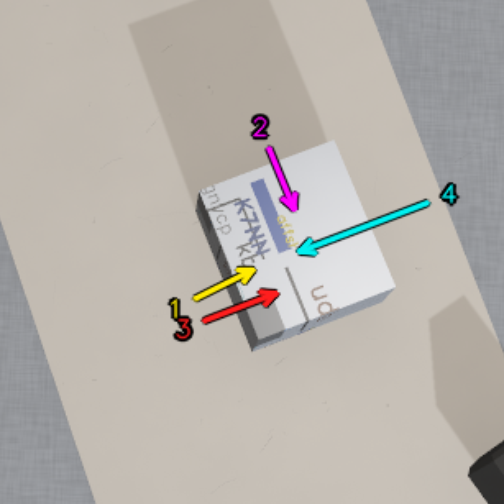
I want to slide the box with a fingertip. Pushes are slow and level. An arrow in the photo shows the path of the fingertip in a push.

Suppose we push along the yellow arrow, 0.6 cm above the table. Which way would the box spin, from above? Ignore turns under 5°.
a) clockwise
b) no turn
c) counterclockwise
b
